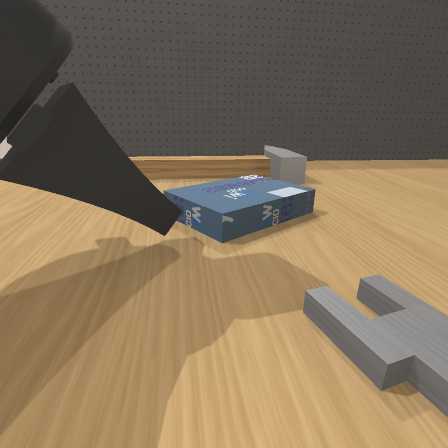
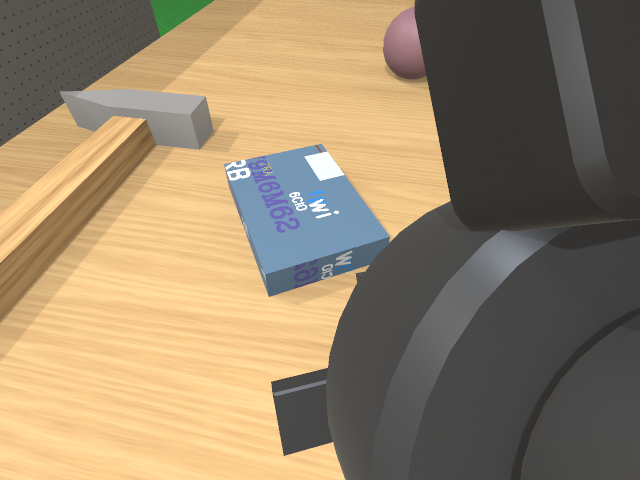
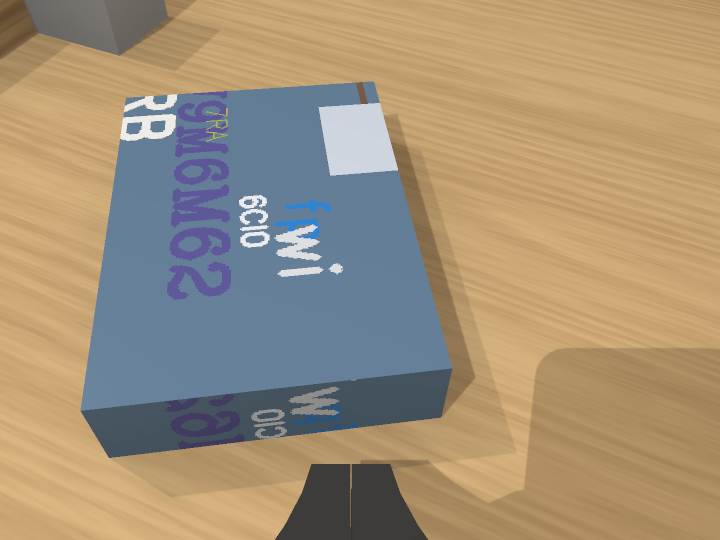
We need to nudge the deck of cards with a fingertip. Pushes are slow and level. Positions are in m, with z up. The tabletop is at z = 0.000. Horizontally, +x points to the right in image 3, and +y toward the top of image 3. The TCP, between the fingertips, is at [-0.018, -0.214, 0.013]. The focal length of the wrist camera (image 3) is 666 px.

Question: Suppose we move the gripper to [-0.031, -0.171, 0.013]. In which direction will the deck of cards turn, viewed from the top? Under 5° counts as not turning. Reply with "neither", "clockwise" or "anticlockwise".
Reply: neither
